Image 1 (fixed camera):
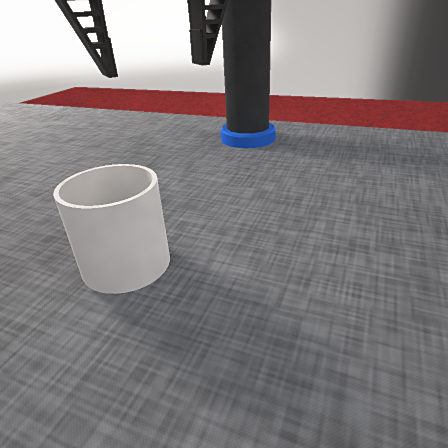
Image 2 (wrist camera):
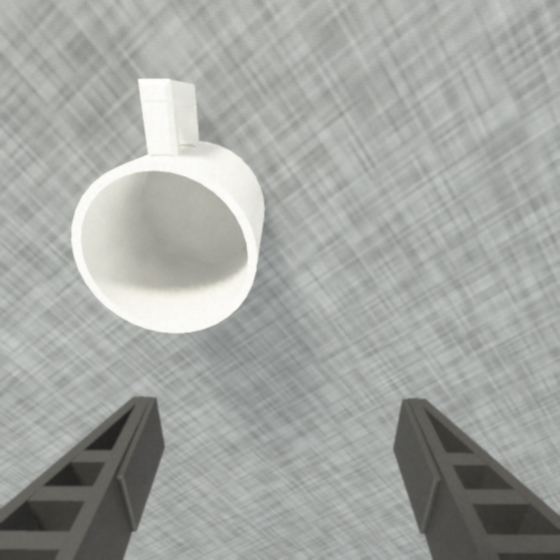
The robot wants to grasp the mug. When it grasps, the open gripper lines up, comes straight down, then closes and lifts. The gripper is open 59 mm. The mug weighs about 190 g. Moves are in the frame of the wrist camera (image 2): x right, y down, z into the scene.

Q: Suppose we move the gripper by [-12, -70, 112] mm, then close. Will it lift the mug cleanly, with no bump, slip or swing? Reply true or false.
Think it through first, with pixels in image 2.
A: Open fingertips: [203, 216] and [311, 217]
Their height above the table: 23 mm
Way in: clear.
The fingers overlap it by 55 mm from their tips.
Width at the pads: 4 mm
Once gripped, the pads press on it about 10° from head-on.
Weight: about 190 g
Center of mass: [188, 212], 36 mm horizontally from the middle of where it's gripped
The pads can hold that.
Answer: true

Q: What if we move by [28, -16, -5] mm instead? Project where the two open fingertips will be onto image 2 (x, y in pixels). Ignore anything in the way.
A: [273, 361] and [522, 363]

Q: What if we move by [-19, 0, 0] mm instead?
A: [84, 422] and [320, 424]

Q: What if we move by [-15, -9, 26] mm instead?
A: [140, 363] and [325, 365]

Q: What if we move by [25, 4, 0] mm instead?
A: [262, 439] and [498, 441]

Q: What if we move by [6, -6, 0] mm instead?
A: [186, 398] and [421, 400]

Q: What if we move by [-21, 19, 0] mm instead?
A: [79, 497] and [314, 499]
